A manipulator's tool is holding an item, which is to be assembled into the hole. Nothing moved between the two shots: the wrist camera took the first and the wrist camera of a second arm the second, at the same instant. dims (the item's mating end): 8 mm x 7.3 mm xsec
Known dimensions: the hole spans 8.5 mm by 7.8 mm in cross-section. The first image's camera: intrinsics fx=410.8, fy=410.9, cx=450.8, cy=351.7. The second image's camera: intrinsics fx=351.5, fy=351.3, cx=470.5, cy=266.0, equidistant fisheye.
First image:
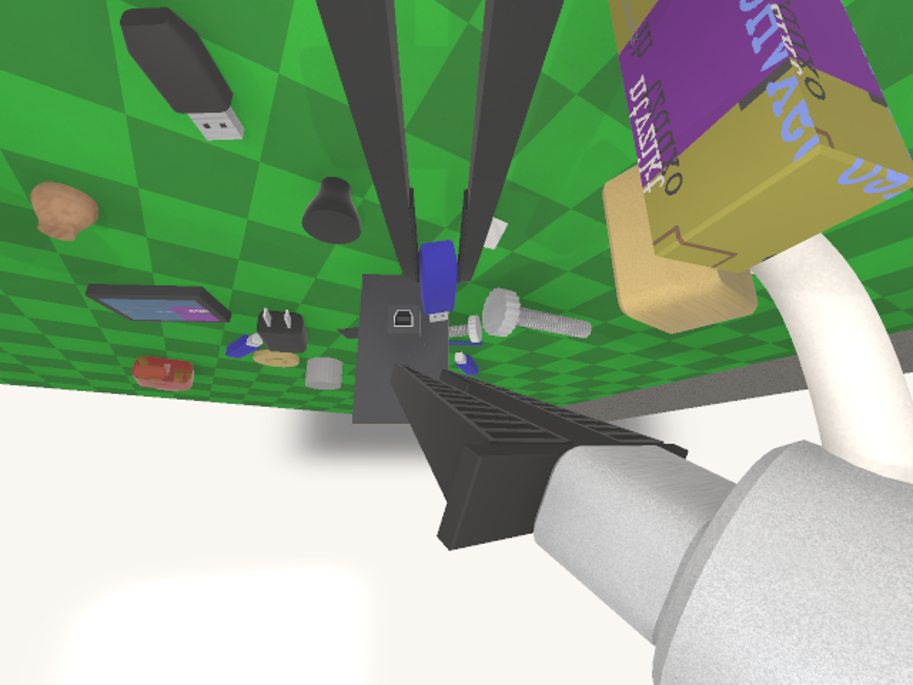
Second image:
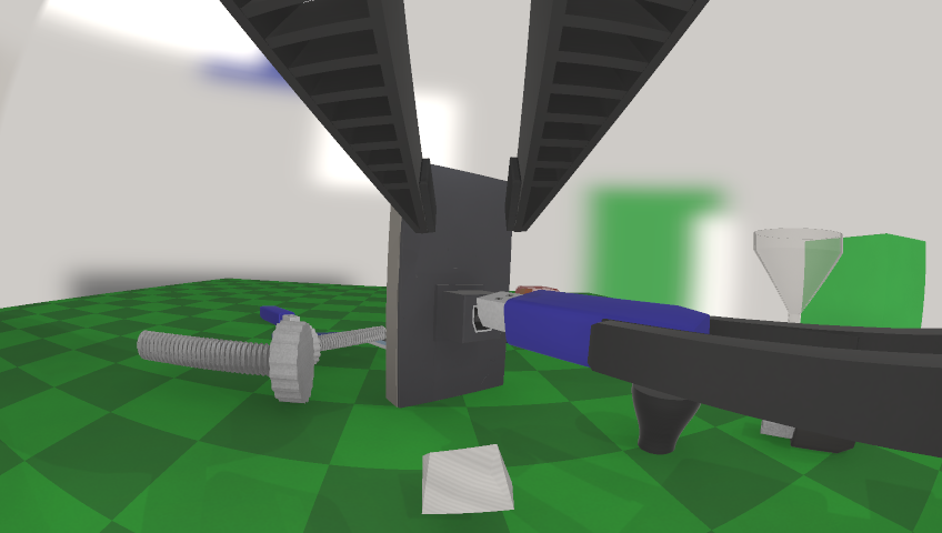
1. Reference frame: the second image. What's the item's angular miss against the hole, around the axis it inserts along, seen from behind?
10 degrees counterclockwise
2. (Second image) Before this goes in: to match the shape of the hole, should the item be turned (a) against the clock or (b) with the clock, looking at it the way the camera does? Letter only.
b
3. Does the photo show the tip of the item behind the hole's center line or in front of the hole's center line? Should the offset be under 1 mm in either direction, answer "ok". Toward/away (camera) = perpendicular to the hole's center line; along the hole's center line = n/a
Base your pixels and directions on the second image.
in front
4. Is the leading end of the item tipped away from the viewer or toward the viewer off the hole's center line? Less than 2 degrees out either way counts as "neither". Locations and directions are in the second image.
neither
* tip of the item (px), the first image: [437, 313]
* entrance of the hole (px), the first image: [403, 318]
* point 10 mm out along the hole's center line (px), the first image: [401, 310]
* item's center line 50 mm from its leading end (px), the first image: [438, 254]
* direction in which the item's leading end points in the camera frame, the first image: [-0.04, 0.31, 0.95]
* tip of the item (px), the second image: [489, 308]
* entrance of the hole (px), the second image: [484, 318]
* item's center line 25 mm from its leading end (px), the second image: [572, 325]
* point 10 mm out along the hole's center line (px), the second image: [504, 323]
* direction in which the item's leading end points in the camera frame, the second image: [-0.60, -0.04, 0.80]
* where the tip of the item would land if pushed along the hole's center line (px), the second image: [440, 298]
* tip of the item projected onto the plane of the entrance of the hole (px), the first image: [437, 331]
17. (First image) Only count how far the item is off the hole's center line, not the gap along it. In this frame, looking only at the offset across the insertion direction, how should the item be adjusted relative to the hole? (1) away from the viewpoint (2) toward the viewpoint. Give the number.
1
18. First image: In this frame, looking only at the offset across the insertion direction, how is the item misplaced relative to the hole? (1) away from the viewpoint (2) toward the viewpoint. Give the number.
2
